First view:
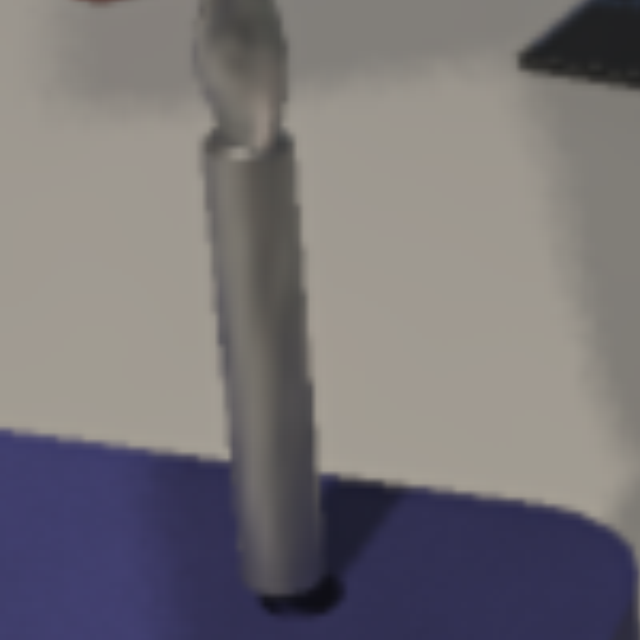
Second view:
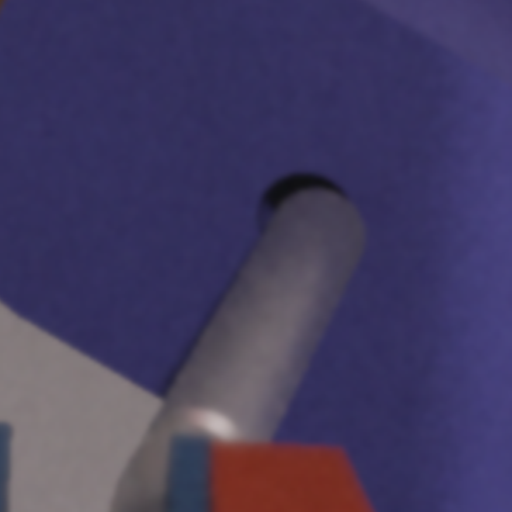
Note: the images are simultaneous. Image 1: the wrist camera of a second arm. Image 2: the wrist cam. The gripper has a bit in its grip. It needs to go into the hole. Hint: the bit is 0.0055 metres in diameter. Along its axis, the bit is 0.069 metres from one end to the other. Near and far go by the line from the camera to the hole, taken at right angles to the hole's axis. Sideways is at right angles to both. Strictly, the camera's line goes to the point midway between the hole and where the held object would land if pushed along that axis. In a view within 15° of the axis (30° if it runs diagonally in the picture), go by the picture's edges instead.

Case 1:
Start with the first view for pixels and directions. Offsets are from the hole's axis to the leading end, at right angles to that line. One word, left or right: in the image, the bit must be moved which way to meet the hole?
right

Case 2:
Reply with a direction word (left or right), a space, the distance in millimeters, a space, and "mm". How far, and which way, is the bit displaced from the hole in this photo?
left 1 mm

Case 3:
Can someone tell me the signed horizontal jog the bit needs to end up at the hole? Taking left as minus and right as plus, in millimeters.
+1 mm

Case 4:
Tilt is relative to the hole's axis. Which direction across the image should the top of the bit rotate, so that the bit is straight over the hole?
Left

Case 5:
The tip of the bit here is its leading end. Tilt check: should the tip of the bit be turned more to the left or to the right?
right
